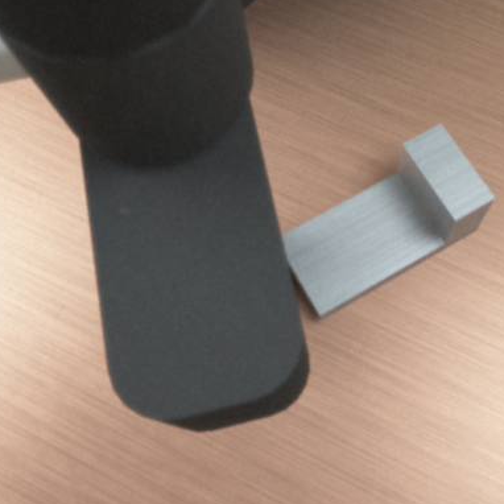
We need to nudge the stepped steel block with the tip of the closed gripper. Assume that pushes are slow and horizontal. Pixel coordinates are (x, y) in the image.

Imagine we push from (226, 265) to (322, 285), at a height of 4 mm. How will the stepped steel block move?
It slides, and turns counterclockwise by about 10° (seen from above).
